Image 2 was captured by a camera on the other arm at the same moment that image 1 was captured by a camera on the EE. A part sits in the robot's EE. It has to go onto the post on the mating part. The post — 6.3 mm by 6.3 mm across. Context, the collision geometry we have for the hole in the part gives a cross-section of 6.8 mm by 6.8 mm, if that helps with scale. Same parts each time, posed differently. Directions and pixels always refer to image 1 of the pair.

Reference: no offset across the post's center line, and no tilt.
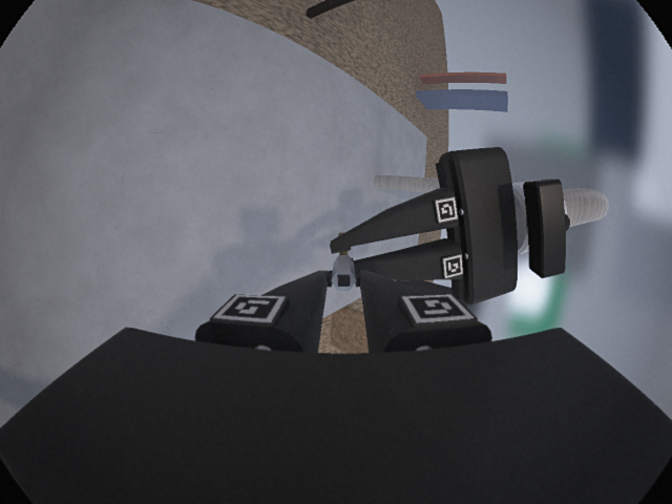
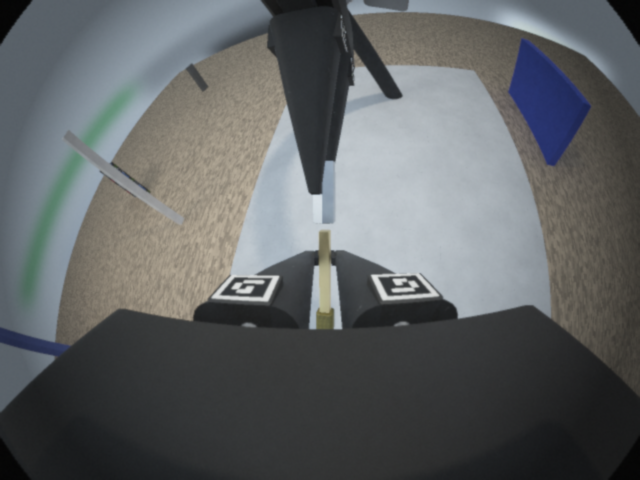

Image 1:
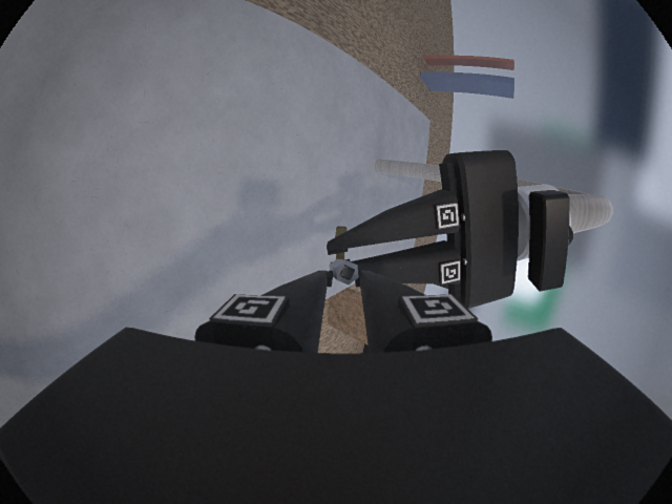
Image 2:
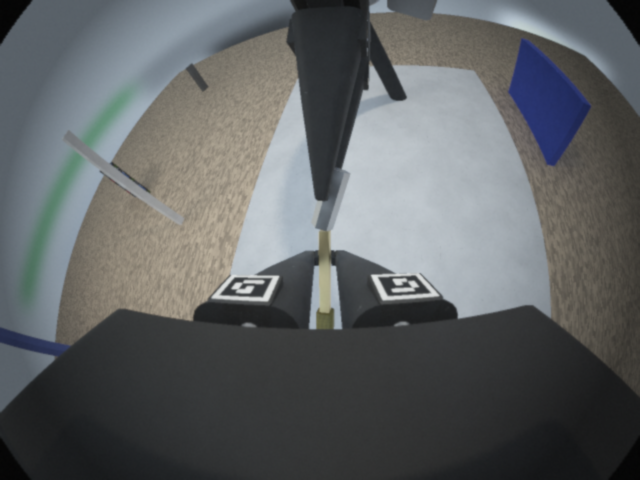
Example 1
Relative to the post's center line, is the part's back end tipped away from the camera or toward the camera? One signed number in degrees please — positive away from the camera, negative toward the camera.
-19

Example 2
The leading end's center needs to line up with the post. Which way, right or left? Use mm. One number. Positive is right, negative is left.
1.1

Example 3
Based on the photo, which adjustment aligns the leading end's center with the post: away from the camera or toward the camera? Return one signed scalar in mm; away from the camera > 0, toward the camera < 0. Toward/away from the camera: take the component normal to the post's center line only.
-2.0

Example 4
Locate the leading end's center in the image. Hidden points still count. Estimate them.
(338, 268)

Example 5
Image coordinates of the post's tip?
(340, 265)

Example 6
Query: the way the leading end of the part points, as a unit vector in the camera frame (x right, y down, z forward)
[-0.13, 0.01, 0.99]
